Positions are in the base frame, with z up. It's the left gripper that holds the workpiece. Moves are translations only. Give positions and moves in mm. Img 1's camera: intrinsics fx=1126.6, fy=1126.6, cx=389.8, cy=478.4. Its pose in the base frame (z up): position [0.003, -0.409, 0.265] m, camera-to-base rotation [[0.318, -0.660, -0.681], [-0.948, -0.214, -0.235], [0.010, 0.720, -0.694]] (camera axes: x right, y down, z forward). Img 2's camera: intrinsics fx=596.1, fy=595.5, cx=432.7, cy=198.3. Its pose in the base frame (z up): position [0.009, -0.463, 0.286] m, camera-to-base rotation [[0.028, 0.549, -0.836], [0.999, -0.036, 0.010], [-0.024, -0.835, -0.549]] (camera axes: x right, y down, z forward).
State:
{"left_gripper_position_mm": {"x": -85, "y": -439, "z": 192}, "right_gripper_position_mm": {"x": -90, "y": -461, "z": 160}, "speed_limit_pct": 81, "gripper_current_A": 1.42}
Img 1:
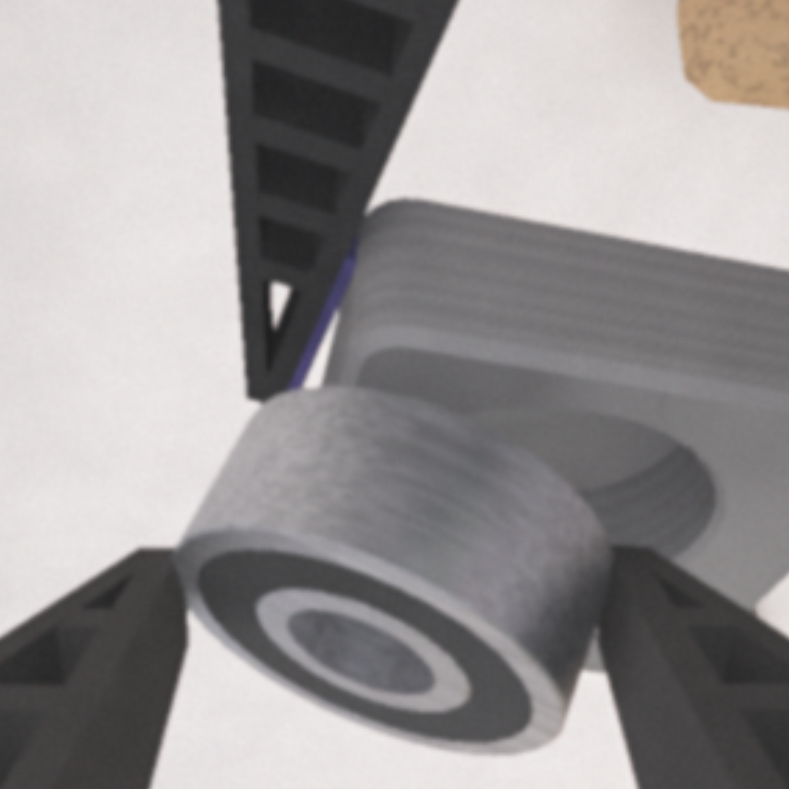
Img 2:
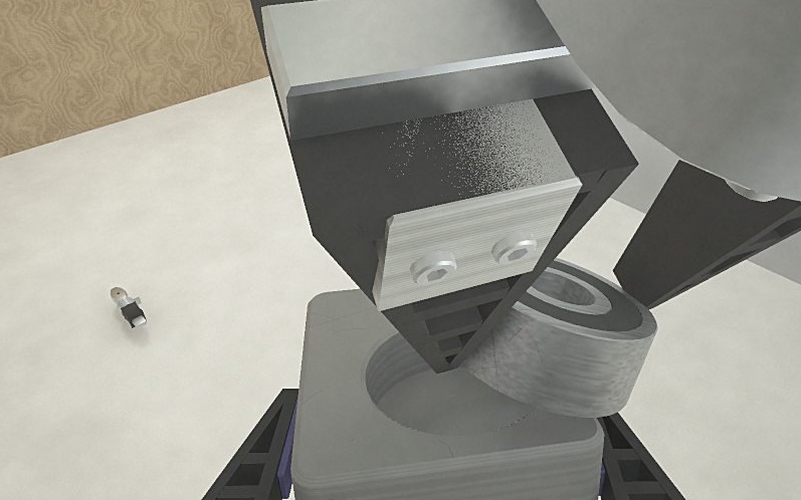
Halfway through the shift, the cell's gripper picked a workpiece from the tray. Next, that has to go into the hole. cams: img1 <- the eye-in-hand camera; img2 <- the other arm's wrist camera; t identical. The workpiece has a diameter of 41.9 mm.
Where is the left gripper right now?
{"x": -85, "y": -439, "z": 192}
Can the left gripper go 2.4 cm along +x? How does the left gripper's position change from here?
{"x": 24, "y": 0, "z": 0}
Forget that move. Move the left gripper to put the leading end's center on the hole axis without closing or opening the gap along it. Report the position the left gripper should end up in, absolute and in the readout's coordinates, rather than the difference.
{"x": -93, "y": -456, "z": 190}
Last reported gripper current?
1.42 A
